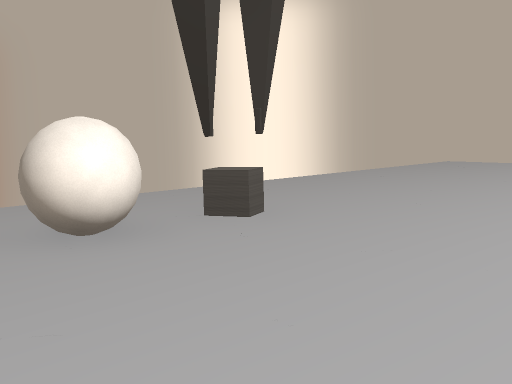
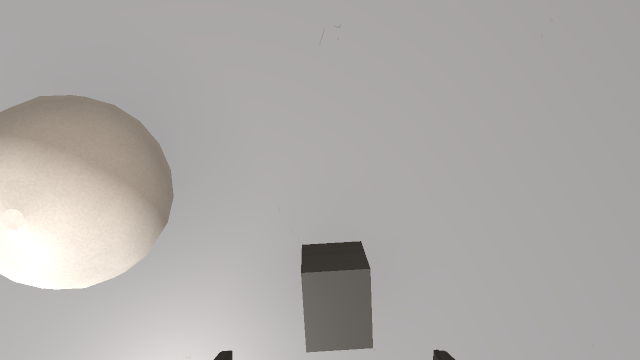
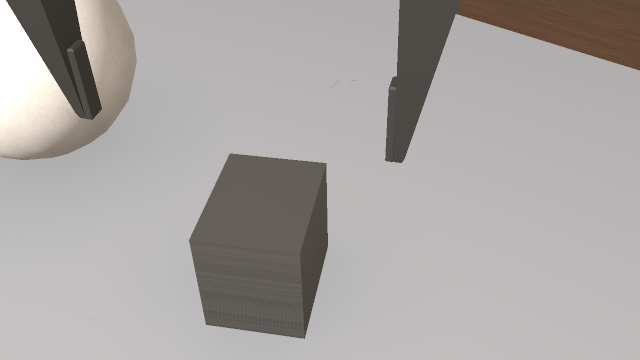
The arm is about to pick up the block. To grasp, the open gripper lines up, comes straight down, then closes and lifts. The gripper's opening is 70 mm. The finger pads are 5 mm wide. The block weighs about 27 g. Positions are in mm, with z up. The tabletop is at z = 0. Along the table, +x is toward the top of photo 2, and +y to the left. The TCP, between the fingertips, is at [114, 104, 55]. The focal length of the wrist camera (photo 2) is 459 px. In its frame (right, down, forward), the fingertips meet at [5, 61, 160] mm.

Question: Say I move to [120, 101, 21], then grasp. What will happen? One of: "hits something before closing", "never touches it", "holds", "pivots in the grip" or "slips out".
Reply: holds

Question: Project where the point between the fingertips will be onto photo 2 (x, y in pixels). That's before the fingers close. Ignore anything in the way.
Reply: [337, 296]

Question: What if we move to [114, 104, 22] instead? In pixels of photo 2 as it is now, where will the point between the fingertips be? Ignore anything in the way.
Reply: [329, 310]

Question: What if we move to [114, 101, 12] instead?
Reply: [335, 299]
